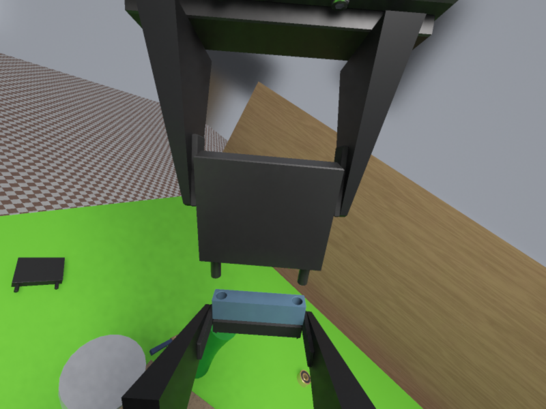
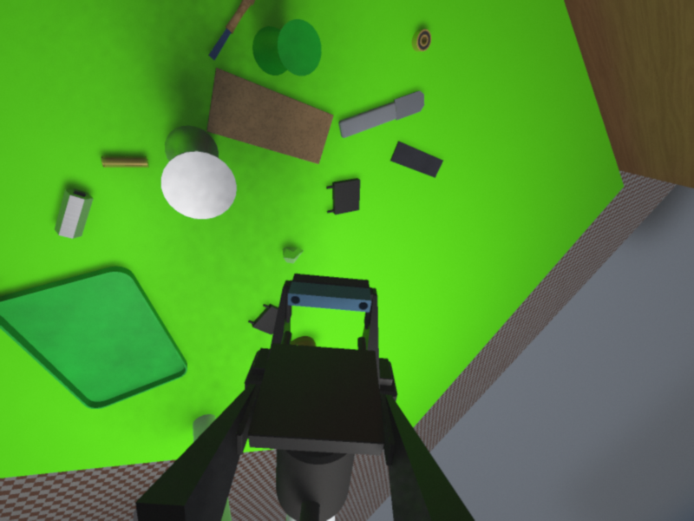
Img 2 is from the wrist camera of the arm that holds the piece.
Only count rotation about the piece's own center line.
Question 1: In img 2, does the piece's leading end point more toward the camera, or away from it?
Away
